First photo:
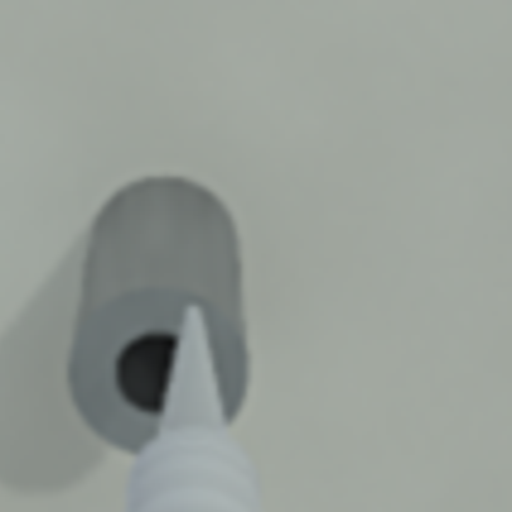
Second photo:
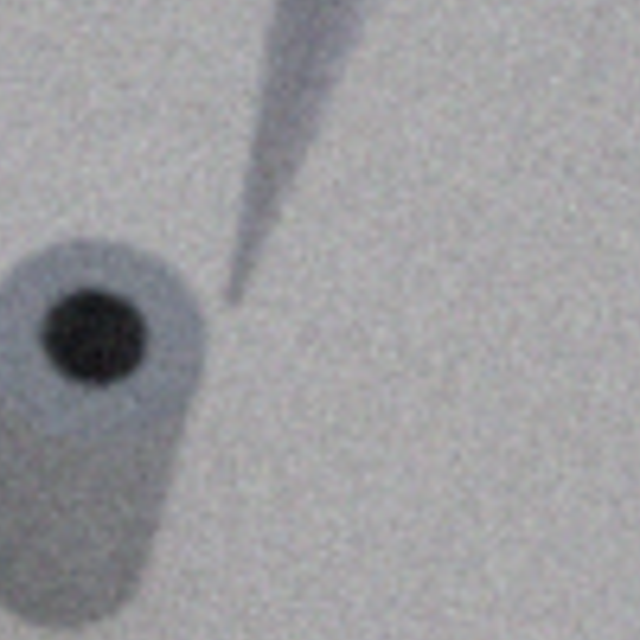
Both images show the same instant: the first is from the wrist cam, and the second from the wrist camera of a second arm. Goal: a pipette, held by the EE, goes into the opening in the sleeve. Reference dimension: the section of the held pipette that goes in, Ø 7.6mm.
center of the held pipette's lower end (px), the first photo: (193, 312)
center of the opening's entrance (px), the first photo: (158, 373)
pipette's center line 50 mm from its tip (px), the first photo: (193, 478)
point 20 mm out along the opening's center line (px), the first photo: (155, 432)
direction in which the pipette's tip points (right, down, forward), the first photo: [0.00, -0.39, 0.92]
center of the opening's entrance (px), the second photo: (94, 336)
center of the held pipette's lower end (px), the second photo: (234, 301)
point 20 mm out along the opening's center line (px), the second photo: (111, 227)
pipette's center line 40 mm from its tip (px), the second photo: (316, 23)
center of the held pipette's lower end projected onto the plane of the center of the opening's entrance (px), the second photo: (217, 356)
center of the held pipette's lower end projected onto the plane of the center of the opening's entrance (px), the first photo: (193, 284)

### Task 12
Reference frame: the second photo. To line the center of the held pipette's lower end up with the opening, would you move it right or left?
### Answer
left

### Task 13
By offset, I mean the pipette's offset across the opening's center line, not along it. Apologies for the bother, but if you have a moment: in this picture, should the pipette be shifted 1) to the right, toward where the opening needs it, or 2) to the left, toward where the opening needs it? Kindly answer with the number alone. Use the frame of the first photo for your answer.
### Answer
2

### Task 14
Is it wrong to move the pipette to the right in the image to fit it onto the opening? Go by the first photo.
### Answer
Yes
